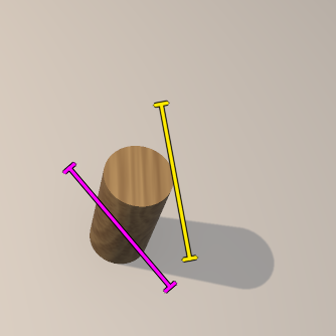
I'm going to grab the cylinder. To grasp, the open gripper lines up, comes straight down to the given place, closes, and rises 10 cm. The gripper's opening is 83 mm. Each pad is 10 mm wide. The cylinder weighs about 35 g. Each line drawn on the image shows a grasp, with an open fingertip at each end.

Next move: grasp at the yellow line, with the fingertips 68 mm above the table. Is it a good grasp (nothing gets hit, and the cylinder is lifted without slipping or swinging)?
No.
